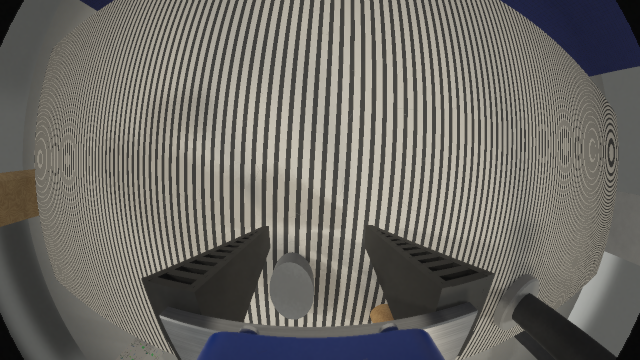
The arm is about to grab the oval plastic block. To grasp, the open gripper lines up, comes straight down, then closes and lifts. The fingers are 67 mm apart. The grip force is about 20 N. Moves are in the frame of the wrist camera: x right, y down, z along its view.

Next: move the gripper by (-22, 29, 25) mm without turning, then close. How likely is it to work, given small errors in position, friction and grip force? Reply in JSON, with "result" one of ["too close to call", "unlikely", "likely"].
{"result": "likely"}

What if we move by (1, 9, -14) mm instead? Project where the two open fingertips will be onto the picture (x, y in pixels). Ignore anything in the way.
(267, 256) and (370, 254)
